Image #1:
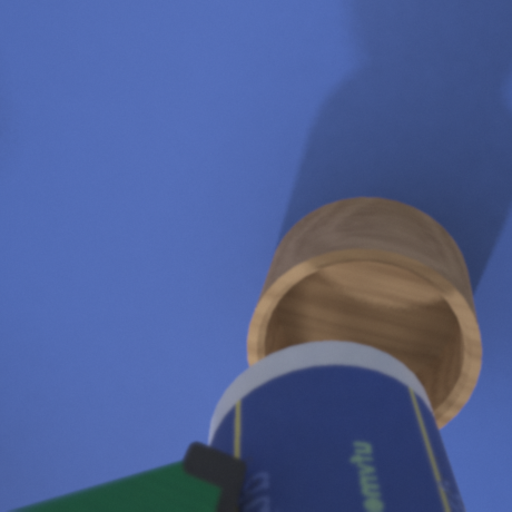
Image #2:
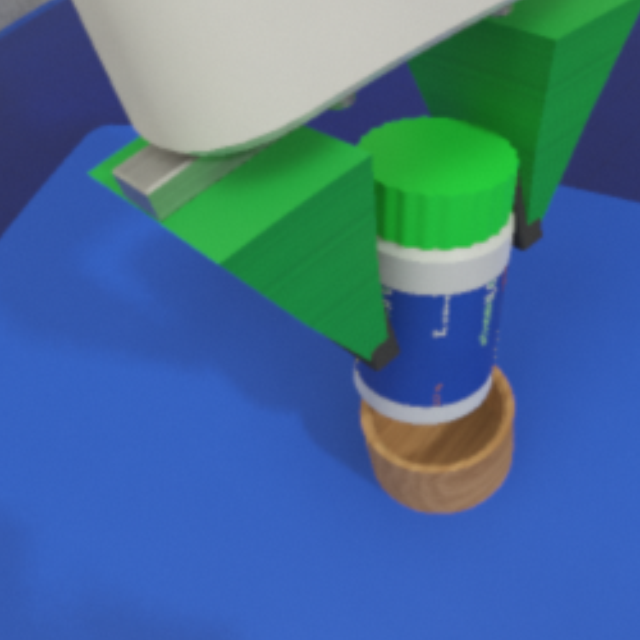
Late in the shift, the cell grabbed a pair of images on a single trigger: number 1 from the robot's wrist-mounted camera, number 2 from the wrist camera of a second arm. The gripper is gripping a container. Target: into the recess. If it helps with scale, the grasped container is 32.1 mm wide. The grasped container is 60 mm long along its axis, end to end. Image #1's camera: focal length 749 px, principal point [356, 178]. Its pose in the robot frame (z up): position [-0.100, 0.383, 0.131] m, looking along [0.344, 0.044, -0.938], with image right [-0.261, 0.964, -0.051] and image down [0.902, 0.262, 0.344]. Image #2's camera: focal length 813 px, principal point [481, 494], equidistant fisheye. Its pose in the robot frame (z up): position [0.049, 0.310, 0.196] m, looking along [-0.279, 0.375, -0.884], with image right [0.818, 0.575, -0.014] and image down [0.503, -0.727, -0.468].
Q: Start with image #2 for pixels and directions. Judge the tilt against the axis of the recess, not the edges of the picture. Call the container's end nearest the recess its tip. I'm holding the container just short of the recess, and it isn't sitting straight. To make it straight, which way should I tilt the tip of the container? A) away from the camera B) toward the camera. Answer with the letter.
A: A

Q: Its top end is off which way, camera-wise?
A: Away from the camera.

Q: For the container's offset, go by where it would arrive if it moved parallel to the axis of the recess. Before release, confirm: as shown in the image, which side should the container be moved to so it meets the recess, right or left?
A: Right

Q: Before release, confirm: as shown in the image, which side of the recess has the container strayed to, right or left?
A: Left

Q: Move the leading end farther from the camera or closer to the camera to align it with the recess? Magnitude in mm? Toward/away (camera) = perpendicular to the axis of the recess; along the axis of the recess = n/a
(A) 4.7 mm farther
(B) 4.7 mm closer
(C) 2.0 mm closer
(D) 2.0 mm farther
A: A

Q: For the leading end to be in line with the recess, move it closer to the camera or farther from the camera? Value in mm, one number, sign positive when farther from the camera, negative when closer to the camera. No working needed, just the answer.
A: +4.7
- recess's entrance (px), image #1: [363, 355]
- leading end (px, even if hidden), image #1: [321, 425]
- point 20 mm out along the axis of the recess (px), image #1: [357, 433]
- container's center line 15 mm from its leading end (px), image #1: [331, 505]
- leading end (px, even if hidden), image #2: [422, 378]
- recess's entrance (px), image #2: [436, 405]
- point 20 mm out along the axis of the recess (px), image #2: [431, 358]
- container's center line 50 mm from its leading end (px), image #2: [433, 198]
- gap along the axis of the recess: 18.8 mm
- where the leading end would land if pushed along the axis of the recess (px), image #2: [428, 421]
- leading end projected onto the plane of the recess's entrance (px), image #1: [331, 352]

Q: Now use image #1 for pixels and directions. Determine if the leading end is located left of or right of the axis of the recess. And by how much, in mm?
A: left, 5.4 mm

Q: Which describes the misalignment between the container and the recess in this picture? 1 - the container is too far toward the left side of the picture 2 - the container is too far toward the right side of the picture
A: 1
